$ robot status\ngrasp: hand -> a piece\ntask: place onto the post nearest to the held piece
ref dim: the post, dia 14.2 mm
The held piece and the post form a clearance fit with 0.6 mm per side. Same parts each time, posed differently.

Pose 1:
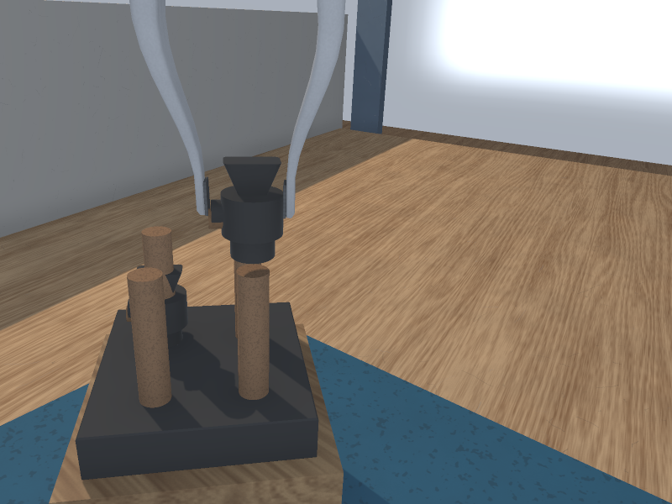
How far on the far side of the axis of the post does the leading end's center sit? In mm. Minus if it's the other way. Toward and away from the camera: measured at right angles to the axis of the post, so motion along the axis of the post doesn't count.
0.0
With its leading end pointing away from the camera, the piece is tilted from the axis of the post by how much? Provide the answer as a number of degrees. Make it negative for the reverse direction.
0
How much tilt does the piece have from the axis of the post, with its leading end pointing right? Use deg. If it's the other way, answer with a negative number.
0
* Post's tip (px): (252, 270)

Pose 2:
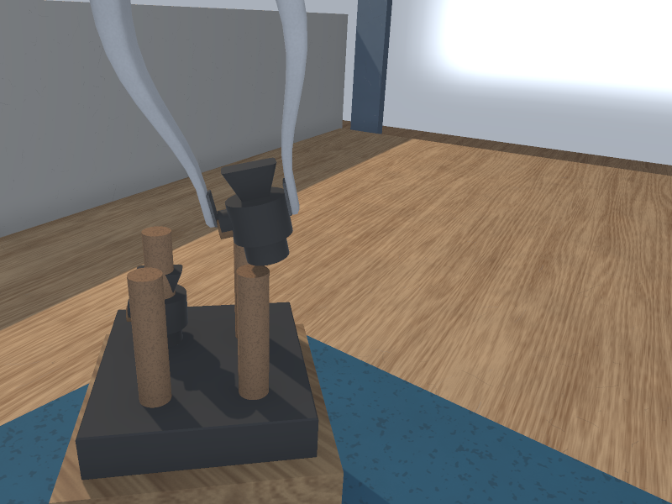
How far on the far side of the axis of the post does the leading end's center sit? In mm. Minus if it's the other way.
4.1
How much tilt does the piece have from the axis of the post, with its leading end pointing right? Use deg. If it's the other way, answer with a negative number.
11
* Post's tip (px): (252, 270)

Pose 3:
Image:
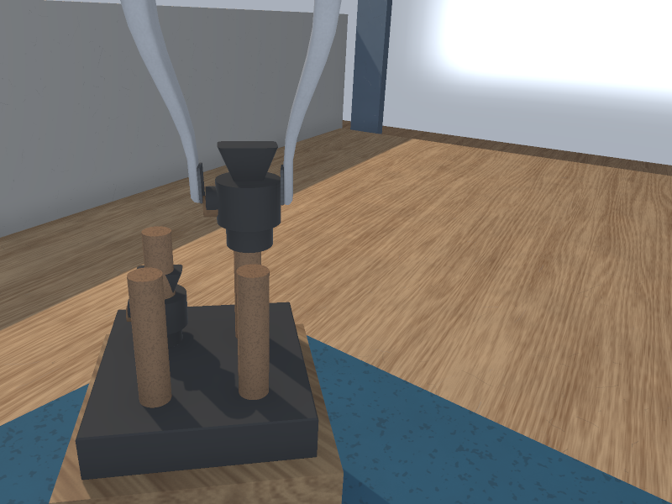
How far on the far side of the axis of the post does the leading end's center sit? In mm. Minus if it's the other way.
-6.8
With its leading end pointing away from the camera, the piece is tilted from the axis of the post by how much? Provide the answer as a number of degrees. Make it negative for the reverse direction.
0
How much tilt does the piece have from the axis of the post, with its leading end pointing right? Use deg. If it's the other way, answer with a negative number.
1
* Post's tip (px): (252, 270)

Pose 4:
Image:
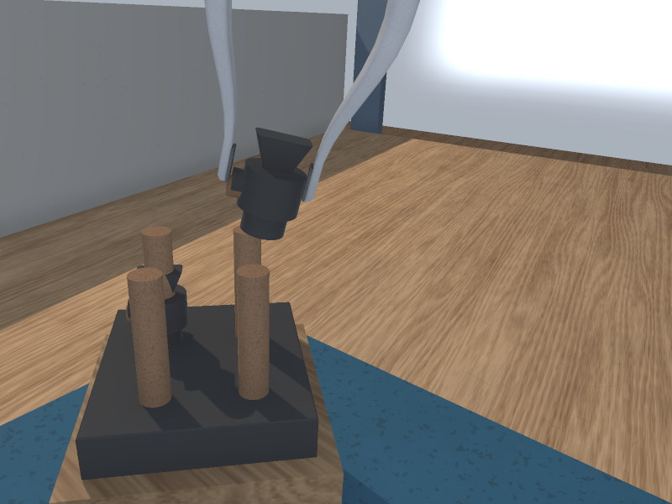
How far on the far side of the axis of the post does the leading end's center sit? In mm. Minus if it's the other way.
1.6
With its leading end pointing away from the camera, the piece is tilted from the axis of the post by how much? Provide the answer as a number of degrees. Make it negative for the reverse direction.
2
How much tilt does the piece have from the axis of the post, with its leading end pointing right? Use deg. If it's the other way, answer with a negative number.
-12
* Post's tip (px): (252, 270)

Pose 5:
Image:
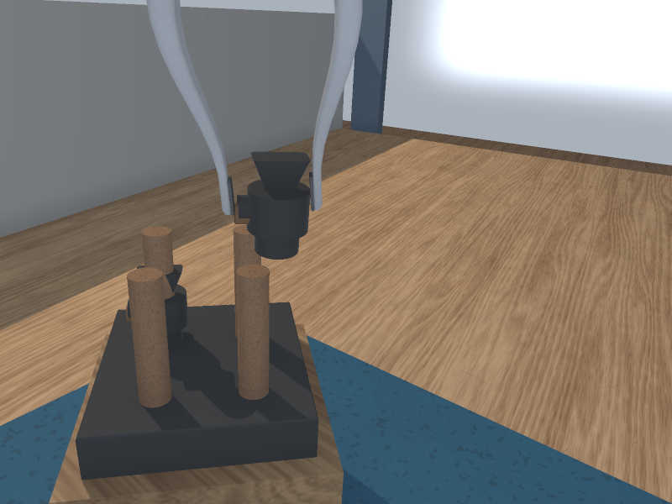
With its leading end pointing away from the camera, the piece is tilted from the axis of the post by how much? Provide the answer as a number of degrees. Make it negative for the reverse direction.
3
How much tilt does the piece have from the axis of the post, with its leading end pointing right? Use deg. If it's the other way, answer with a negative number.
-2
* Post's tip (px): (252, 270)

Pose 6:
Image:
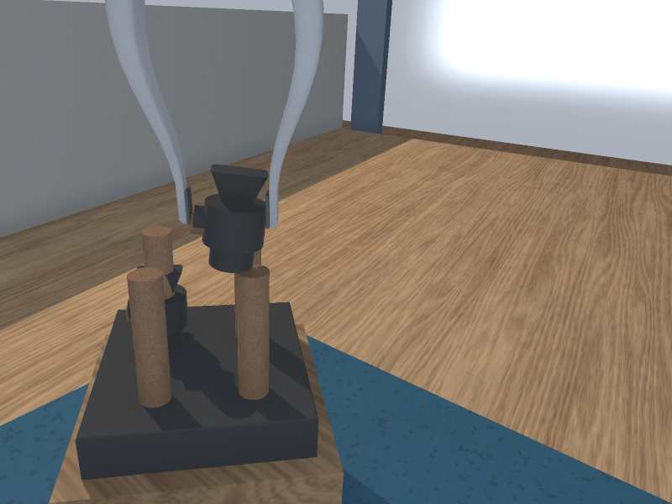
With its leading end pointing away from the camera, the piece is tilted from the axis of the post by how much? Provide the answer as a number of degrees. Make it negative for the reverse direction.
0
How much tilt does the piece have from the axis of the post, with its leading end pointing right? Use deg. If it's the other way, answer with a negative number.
-6
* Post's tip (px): (252, 270)

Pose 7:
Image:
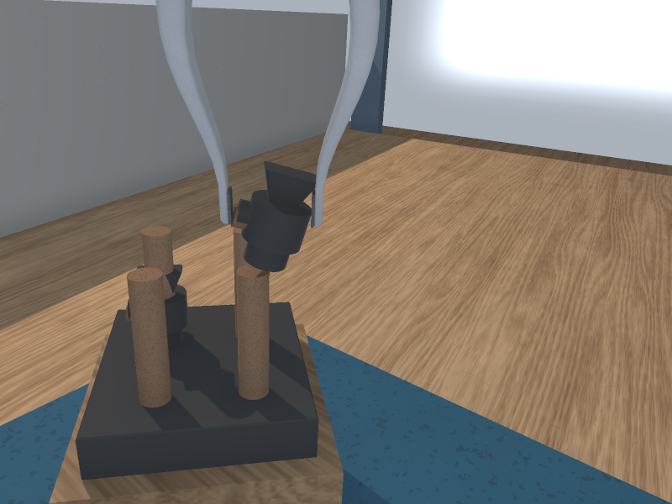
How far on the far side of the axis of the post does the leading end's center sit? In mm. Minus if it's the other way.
-0.7
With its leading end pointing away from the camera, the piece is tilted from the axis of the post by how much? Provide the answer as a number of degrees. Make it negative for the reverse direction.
2
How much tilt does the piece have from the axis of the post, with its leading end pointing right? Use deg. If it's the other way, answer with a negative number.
-15
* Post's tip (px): (252, 270)

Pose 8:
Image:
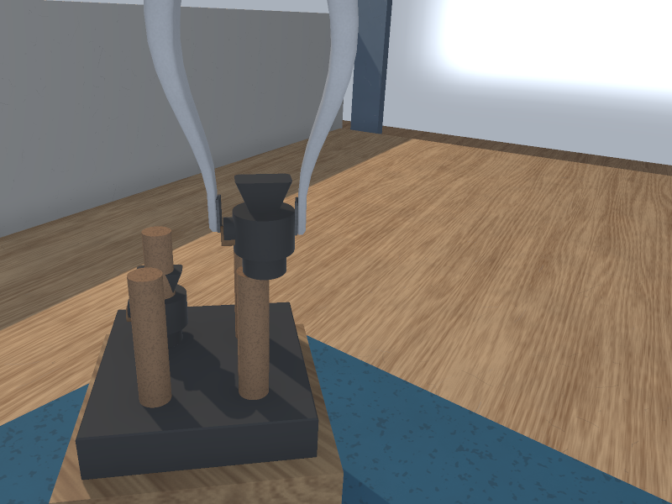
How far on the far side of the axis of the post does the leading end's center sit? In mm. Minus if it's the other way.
-0.7
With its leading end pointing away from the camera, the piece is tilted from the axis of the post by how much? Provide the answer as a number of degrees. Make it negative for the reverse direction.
1
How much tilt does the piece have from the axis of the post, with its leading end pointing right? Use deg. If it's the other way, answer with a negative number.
1
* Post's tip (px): (252, 270)
